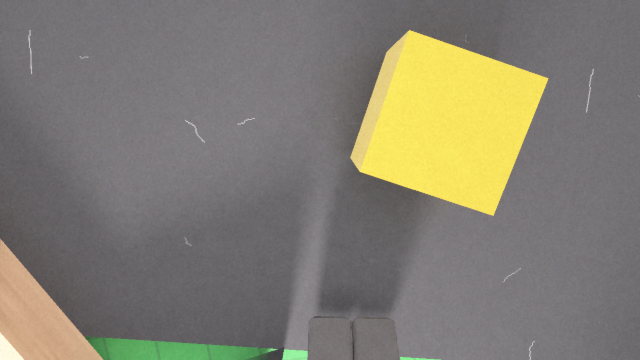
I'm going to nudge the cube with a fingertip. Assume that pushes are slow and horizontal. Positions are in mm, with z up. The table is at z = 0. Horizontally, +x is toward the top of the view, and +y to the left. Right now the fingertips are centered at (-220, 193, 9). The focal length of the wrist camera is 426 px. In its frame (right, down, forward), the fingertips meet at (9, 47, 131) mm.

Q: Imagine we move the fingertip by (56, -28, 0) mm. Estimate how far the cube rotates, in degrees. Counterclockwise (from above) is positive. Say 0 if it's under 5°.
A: 17
